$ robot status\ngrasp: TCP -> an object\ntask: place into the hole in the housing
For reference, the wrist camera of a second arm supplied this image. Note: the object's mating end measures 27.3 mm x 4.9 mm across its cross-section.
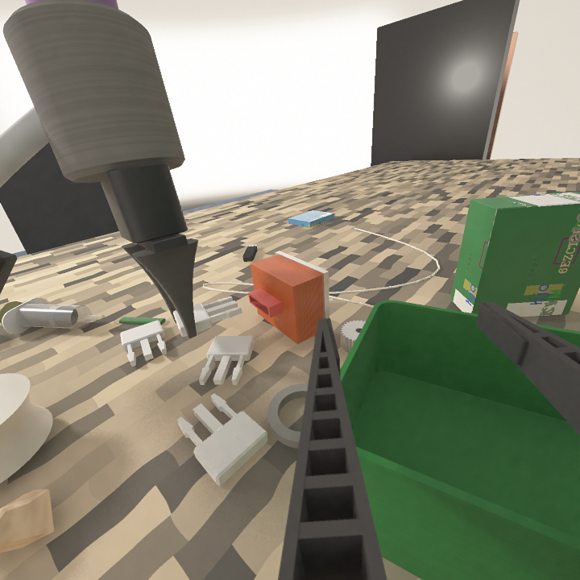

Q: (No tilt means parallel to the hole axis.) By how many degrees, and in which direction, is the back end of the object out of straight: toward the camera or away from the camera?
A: 6.7°, away from the camera

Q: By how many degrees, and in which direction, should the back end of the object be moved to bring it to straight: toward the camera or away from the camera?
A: 6.7°, toward the camera
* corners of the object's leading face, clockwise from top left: (231, 296), (241, 307), (242, 313), (232, 301)
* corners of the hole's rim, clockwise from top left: (249, 295), (268, 308), (269, 315), (250, 301)

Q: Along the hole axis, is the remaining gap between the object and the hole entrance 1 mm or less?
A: no
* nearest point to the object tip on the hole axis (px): (243, 311)

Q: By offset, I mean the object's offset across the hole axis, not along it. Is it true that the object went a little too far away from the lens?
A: Yes

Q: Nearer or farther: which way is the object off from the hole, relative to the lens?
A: Farther
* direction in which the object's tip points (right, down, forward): [0.87, -0.29, 0.39]

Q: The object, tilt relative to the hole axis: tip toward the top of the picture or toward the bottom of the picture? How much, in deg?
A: 3.4° down

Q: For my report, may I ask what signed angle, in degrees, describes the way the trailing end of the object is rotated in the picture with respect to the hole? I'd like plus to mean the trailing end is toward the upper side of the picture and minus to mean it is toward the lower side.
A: +3.4°

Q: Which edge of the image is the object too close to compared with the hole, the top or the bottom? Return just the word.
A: top

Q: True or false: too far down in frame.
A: False
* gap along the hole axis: 13.2 mm
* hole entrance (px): (258, 304)
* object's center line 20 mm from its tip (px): (211, 312)
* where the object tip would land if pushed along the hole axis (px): (251, 298)
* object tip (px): (236, 304)

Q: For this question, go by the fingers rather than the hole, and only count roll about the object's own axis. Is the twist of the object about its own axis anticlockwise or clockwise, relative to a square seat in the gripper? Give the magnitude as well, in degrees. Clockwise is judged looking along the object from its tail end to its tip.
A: 6.0° clockwise
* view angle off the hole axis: 67.3°
